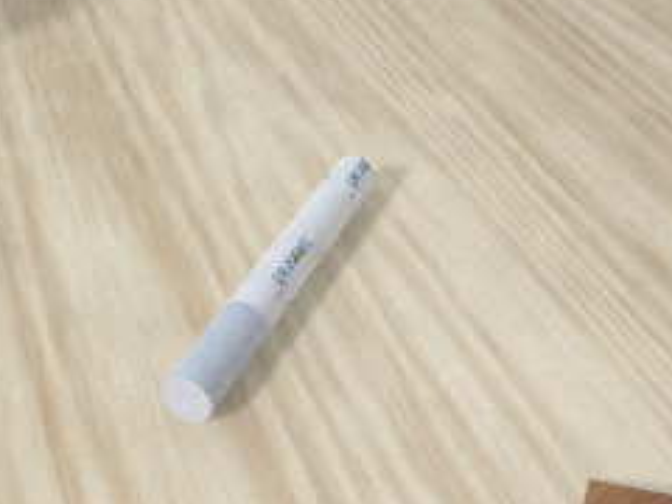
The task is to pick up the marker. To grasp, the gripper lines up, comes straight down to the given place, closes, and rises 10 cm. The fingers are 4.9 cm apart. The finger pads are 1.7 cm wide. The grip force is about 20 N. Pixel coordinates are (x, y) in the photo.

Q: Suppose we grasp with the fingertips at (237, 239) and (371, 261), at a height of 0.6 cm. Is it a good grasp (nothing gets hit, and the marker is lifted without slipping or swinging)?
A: Yes
